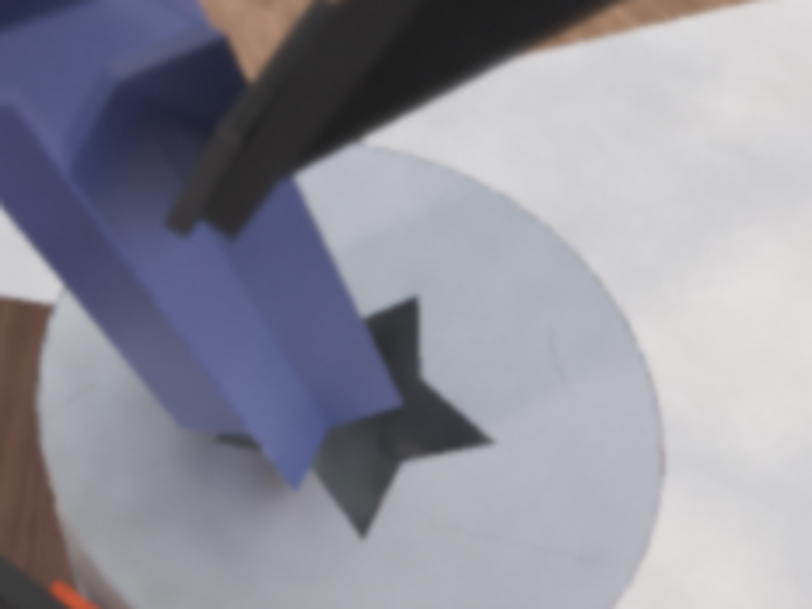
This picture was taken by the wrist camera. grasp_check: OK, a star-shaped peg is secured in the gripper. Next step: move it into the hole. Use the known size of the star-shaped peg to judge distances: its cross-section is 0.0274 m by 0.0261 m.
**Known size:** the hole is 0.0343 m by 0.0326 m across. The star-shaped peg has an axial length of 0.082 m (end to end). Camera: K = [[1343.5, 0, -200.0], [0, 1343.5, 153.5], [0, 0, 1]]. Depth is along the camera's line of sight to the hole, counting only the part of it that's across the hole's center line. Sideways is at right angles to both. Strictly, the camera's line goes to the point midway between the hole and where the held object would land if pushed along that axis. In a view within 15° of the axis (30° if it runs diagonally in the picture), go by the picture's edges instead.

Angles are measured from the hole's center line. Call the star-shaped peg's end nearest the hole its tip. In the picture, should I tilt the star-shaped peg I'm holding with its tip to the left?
Yes

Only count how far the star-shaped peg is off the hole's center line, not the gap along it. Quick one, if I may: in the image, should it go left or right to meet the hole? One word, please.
right
